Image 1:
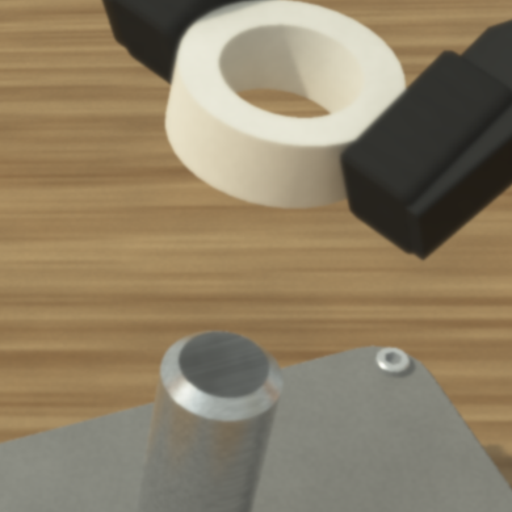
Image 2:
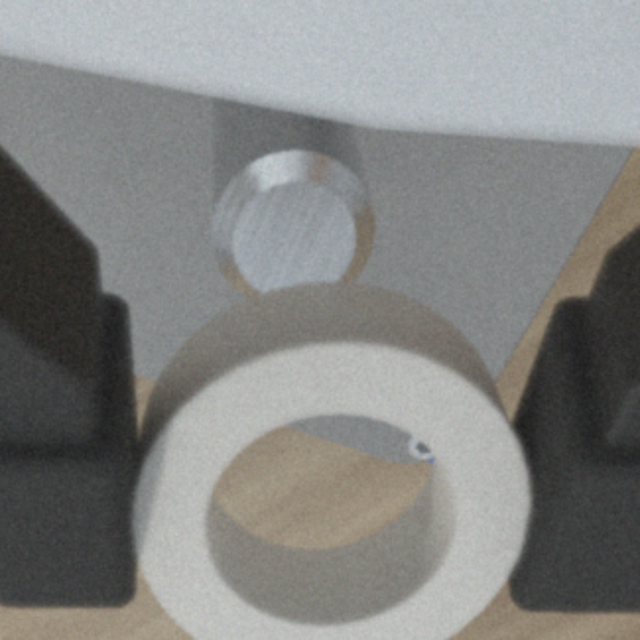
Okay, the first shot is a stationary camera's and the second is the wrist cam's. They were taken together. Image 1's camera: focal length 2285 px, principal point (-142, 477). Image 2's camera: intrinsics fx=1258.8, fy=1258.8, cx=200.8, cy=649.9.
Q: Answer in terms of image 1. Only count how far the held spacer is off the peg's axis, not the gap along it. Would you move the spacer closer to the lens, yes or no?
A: Yes
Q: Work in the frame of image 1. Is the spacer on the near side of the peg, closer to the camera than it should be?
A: No
